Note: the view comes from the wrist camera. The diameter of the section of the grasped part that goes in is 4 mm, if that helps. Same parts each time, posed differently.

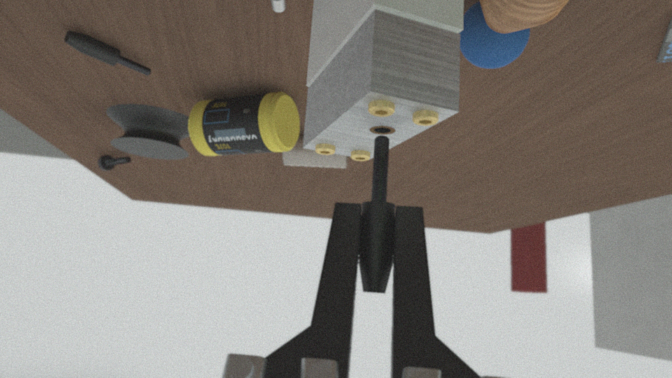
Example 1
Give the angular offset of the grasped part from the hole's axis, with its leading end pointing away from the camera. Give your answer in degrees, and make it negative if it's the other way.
0

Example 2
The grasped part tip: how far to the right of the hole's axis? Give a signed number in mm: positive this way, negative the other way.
0

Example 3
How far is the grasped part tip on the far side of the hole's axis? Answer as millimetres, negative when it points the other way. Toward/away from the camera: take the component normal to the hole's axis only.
0

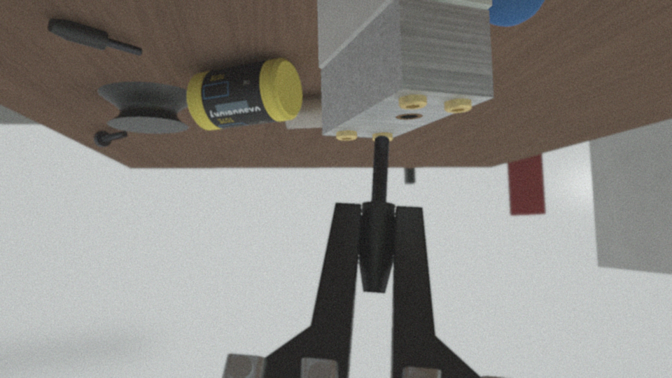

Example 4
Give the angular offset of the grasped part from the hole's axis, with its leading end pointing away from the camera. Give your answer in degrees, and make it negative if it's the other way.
8

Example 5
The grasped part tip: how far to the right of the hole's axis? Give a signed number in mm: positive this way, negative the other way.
-7

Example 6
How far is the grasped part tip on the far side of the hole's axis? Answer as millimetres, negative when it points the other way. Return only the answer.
5

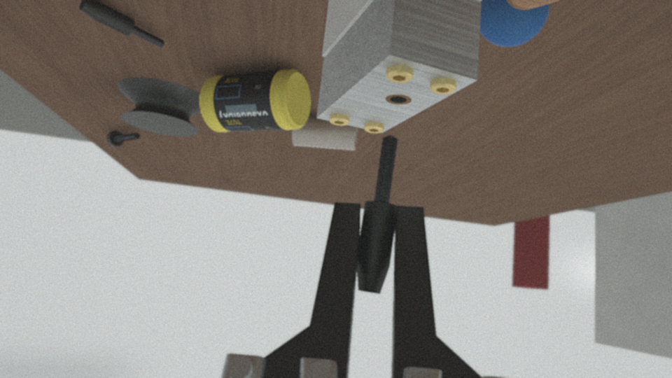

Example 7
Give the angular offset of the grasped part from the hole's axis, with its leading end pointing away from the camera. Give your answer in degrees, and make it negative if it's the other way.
-1

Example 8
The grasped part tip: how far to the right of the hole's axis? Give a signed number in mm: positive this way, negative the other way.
-1

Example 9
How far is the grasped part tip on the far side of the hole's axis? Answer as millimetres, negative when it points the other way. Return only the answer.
1

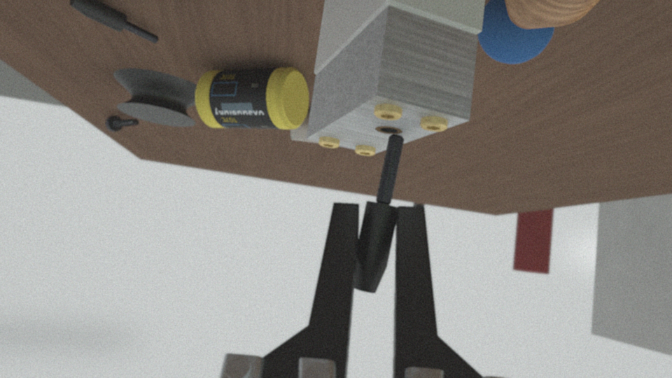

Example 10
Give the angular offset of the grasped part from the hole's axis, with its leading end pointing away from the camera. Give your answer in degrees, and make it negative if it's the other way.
-4

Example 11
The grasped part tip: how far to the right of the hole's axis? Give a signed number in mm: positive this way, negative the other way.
2

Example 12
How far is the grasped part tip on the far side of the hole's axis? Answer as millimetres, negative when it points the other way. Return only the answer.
2

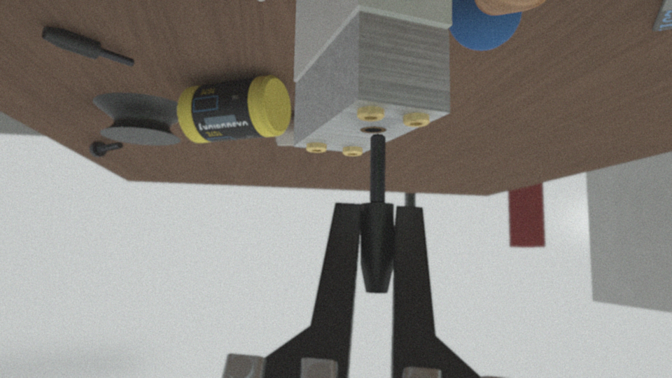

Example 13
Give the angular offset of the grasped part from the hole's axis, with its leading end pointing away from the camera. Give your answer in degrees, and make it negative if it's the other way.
0

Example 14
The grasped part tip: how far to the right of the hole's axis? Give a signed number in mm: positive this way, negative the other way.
1

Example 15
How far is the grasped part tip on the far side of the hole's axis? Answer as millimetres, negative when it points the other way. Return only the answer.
1

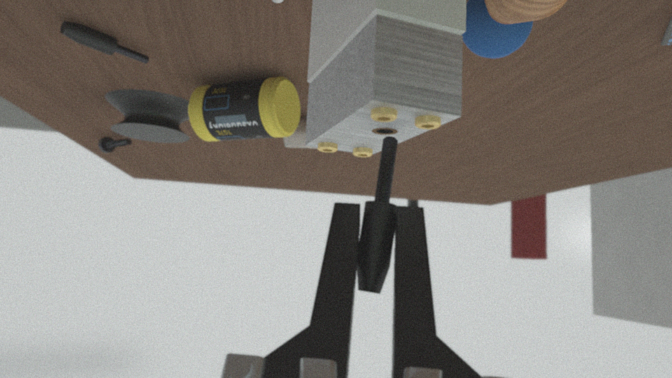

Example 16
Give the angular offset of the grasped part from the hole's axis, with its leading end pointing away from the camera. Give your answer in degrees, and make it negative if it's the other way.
5

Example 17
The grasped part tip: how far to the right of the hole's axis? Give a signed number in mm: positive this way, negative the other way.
2

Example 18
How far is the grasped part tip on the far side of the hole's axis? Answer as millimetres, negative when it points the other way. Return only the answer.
0

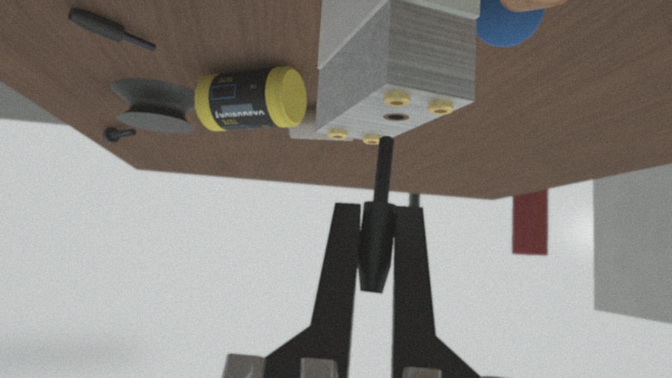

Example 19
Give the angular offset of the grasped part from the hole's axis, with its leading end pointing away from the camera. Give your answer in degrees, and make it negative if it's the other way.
4

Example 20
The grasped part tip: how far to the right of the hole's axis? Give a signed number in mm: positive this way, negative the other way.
-2

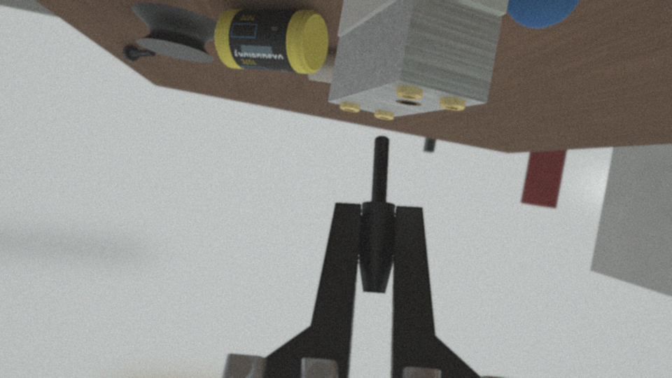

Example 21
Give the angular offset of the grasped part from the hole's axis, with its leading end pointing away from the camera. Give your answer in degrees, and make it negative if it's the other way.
13

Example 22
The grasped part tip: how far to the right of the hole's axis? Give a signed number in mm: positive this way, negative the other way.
-5

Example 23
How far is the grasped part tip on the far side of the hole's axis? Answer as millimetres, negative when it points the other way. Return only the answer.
-1
